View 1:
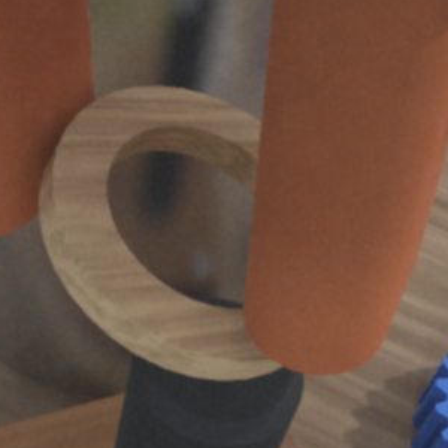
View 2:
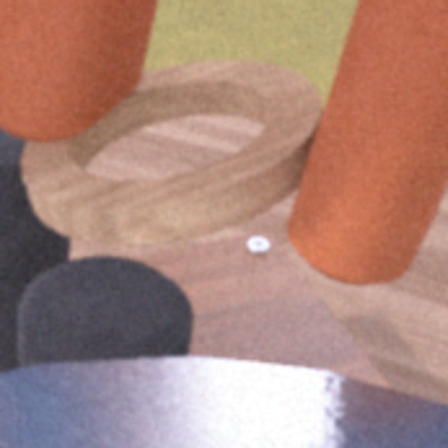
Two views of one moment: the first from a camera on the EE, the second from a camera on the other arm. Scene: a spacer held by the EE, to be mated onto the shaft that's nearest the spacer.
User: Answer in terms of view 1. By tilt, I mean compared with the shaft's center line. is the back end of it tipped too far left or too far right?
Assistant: right

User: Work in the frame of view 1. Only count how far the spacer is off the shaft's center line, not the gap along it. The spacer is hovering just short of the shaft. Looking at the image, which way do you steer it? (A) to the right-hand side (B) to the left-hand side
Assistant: A

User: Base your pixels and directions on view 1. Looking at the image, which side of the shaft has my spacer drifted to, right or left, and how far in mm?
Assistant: Left, 7 mm

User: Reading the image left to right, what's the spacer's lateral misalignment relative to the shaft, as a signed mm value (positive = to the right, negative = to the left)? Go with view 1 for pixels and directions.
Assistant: -7 mm
